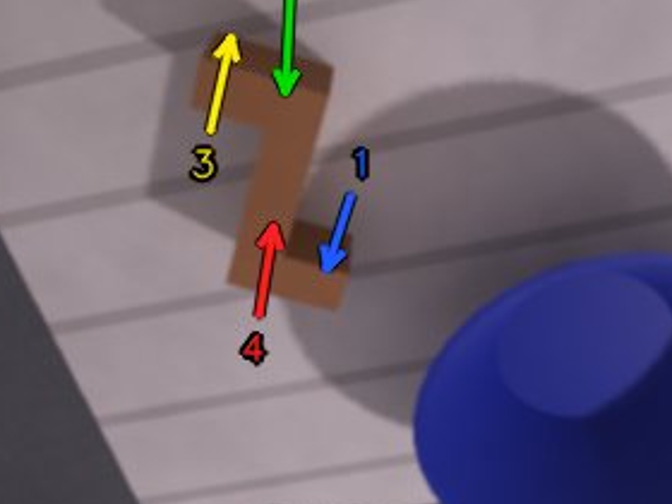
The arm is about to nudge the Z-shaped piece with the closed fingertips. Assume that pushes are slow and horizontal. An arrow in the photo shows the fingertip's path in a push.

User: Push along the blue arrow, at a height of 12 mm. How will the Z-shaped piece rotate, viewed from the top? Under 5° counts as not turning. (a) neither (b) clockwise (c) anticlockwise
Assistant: b
